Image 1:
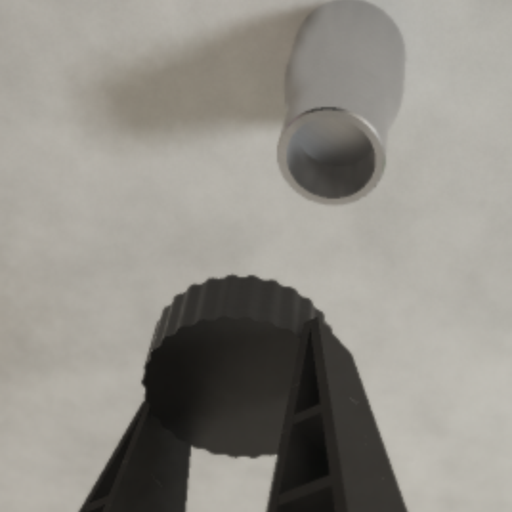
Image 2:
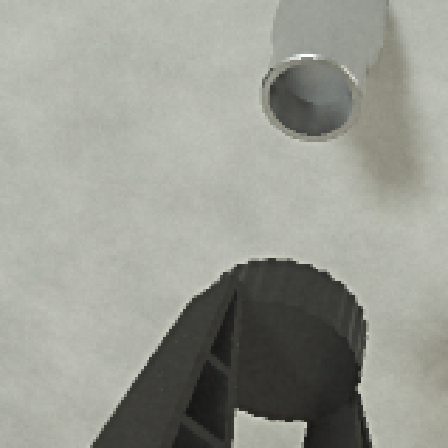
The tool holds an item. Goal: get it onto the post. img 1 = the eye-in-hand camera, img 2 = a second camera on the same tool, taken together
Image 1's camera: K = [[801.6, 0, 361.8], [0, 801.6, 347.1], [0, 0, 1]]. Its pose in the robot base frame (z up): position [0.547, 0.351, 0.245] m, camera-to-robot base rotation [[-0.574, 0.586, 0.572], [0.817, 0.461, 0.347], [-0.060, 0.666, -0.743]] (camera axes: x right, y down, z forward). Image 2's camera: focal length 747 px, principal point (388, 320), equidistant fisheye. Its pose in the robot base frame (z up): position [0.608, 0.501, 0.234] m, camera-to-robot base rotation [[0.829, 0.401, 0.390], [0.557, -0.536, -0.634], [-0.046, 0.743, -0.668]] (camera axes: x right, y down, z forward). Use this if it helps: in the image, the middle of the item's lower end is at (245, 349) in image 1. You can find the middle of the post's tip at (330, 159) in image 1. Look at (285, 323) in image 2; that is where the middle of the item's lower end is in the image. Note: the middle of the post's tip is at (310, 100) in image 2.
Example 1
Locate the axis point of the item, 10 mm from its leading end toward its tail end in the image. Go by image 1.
(241, 383)
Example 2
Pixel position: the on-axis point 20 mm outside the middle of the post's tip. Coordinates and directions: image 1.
(323, 199)
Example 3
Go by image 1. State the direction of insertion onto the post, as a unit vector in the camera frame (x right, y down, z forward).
[0.06, -0.67, 0.74]
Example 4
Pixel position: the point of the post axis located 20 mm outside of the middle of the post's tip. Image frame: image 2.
(300, 141)
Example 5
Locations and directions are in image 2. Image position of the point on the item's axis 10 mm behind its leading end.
(276, 356)
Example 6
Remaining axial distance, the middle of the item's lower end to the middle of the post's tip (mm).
72 mm
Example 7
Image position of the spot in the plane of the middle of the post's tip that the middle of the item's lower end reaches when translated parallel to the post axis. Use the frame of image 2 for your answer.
(322, 132)
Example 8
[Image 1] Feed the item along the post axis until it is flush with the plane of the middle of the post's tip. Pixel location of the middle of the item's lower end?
(291, 167)
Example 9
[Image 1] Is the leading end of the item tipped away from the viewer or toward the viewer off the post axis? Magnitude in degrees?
3° away
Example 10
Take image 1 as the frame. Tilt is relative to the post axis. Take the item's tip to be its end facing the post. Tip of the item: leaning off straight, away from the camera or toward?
Away
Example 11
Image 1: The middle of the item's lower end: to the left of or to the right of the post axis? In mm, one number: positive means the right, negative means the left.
-10
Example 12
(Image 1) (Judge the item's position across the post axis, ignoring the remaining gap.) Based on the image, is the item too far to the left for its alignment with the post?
Yes
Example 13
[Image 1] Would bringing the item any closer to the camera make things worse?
No
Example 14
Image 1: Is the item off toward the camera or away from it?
away
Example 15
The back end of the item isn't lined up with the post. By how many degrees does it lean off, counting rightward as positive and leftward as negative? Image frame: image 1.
+4°
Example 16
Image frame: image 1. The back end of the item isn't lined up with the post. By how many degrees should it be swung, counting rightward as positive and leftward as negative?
-4°
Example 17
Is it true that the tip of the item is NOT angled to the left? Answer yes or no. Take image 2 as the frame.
yes
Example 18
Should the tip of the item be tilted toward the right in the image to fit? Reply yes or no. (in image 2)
no
